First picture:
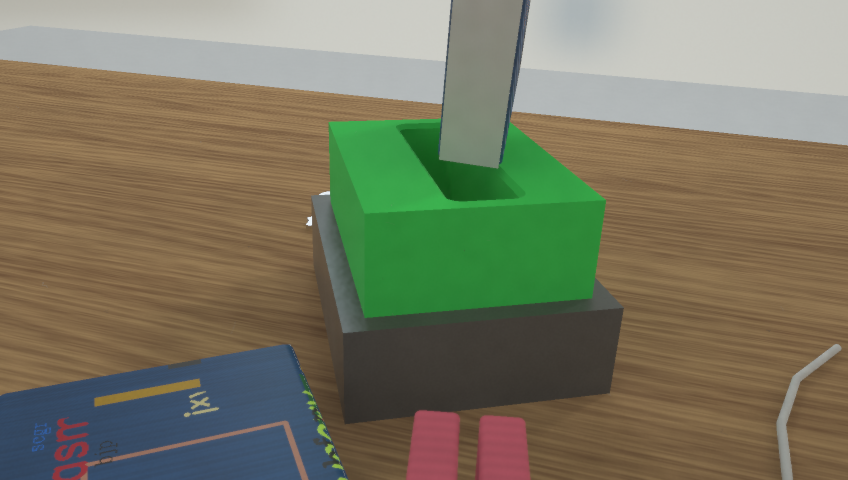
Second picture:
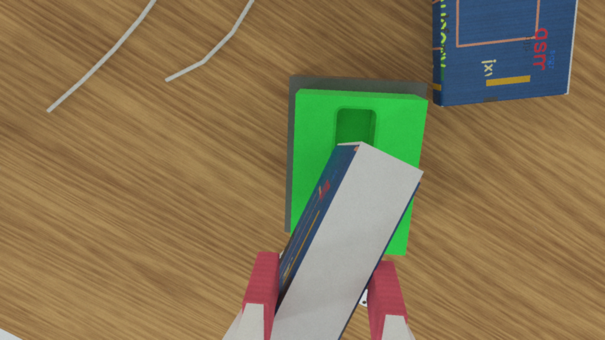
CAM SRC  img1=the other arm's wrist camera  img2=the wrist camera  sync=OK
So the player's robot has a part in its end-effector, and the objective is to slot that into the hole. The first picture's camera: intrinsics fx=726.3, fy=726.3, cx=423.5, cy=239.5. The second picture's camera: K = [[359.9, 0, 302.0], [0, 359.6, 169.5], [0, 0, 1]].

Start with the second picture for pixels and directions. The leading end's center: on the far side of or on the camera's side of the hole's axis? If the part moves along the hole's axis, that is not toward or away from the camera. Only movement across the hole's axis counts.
far side

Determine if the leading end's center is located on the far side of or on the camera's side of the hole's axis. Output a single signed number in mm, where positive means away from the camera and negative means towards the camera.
17.8

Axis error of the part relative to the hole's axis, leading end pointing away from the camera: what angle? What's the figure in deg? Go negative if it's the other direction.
13.5

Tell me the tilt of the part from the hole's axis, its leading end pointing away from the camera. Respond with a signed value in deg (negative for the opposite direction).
13.5

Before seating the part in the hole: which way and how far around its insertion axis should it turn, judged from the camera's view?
counterclockwise 22.6°

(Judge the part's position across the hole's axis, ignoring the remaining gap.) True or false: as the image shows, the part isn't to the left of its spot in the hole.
False

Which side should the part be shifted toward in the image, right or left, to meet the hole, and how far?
Right, 19.8 mm

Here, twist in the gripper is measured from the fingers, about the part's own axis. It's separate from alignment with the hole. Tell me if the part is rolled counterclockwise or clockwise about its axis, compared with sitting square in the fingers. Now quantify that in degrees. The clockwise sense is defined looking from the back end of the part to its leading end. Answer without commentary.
clockwise, 22.4 deg

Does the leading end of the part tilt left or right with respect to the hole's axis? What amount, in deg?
left, 3.0 deg

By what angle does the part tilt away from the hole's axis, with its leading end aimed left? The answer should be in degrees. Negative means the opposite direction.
3.0
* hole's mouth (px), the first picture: (452, 155)
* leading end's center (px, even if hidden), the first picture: (483, 107)
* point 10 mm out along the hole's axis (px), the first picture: (453, 129)
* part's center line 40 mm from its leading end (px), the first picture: (495, 8)
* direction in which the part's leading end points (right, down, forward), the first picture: [-0.06, 0.79, 0.61]
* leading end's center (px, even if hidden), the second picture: (322, 213)
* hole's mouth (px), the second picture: (351, 178)
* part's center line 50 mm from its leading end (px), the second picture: (324, 233)
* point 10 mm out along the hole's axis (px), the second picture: (352, 183)
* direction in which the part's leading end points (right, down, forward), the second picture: [0.03, -0.07, 1.00]
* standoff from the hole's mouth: 13.0 mm
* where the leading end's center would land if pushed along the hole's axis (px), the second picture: (322, 205)
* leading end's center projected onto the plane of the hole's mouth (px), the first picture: (481, 138)
